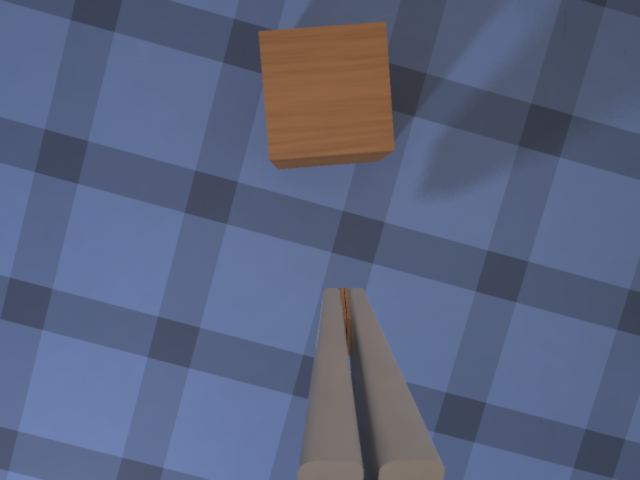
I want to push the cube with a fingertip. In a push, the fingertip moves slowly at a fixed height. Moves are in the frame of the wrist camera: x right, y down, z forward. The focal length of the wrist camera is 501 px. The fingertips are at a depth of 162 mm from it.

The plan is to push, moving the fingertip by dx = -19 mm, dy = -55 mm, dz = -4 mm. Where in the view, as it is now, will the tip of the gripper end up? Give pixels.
(283, 134)

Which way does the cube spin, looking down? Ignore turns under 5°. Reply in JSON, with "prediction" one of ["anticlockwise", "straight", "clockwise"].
{"prediction": "clockwise"}
